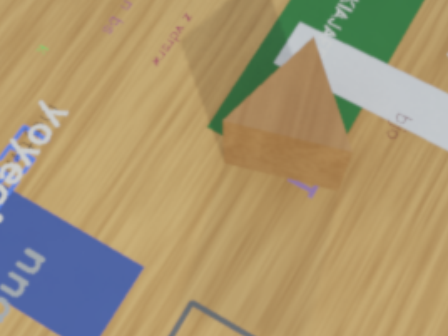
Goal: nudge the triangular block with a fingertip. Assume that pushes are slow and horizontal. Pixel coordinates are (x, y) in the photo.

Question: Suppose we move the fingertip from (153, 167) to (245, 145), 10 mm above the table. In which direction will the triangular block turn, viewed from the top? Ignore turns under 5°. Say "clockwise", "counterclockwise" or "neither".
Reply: neither

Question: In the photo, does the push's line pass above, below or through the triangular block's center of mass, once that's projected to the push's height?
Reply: Through it

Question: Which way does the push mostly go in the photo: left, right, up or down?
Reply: right
